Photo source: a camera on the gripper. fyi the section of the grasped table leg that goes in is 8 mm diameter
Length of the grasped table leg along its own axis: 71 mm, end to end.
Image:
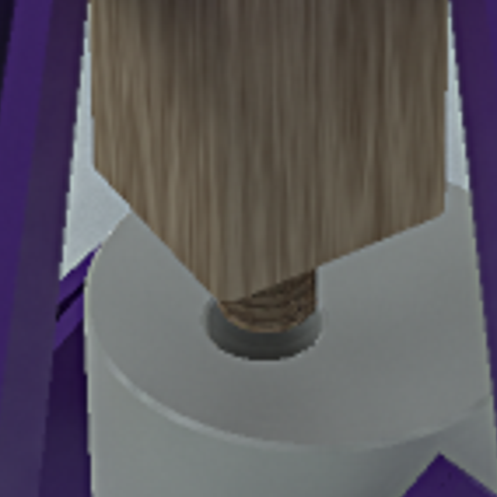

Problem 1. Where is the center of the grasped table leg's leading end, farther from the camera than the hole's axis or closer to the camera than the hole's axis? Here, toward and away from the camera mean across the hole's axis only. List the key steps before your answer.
Tip at [267, 302], hole at [264, 318]
Gap along the axis ≈ 5.8 mm
Pushed straight in, it lands at [267, 359]
Its miss has a component of 41.1 px closer to the camera
Scale that way ≈ 8.24 px/mm
Offset = 41.1 / 8.24 = 5.0 mm
So: closer
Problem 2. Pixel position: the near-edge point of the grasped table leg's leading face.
[267, 335]
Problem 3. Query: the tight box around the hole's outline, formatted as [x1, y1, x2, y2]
[206, 281, 323, 357]
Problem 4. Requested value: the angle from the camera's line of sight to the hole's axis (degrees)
50
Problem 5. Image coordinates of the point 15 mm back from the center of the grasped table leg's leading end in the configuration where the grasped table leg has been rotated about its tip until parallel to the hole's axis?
[266, 146]
